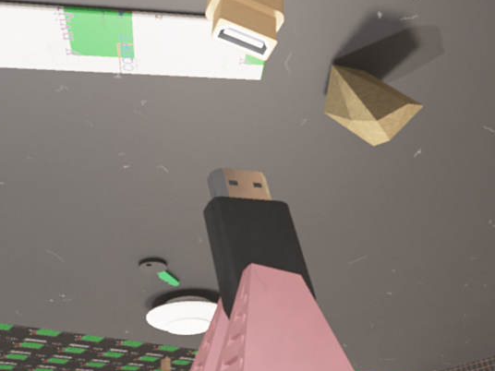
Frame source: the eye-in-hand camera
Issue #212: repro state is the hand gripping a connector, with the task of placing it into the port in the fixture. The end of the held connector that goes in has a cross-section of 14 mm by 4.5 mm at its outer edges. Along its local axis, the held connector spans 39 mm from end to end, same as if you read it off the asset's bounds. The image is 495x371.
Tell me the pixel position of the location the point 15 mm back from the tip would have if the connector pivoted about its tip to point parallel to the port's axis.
(235, 229)
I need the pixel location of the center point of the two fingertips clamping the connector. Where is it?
(260, 284)
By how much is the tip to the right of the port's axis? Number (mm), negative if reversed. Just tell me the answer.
0.2
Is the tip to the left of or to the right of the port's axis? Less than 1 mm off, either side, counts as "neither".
neither
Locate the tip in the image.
(237, 175)
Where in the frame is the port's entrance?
(243, 40)
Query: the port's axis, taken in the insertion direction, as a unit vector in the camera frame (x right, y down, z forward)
[0.02, -0.86, 0.51]
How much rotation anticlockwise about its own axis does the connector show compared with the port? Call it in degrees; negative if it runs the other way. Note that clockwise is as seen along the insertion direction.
0
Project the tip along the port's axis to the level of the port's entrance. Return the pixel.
(244, 45)
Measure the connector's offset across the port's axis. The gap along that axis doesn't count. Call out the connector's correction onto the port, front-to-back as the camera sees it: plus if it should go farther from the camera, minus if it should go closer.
-1.7 mm
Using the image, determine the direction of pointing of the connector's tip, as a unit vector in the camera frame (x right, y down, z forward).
[-0.22, -0.85, 0.47]
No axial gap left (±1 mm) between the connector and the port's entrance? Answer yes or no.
No
